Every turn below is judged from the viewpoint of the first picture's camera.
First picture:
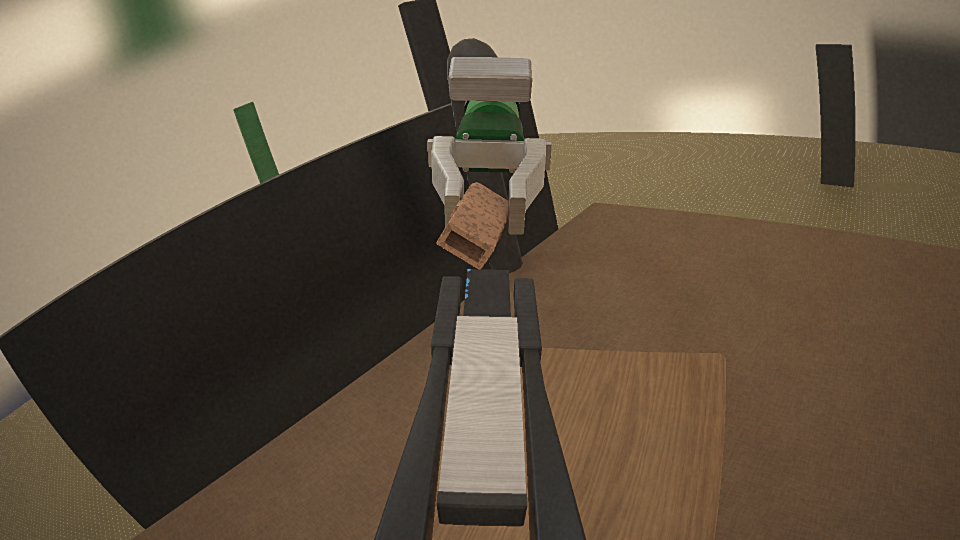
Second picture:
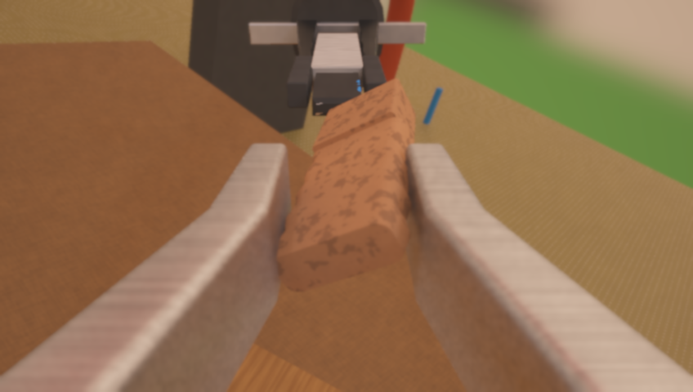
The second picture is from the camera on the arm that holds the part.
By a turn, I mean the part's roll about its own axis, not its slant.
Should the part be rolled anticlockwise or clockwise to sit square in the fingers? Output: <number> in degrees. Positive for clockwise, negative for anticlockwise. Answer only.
-29
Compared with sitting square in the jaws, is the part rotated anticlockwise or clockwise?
Clockwise
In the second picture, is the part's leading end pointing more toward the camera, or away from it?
Away
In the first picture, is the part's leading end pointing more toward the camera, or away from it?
Toward
